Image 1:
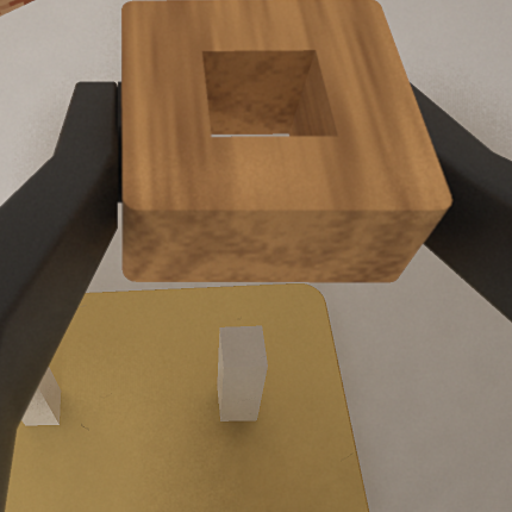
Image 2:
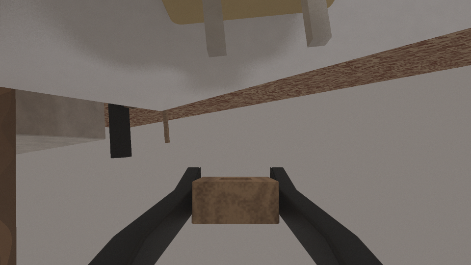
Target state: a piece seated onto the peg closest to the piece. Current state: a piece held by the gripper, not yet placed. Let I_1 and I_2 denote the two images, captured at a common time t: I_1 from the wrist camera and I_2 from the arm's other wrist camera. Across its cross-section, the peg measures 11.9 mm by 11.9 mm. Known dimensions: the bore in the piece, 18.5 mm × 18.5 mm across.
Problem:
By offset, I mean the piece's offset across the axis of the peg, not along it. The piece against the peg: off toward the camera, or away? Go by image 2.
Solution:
toward the camera

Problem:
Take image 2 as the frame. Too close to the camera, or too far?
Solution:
Too close.

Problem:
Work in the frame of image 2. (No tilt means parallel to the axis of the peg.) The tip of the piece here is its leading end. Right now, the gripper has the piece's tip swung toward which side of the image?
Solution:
Right

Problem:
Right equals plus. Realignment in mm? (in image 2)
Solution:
-3 mm

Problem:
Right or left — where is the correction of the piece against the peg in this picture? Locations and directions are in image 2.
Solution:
Left

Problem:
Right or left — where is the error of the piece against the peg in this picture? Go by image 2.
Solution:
Right
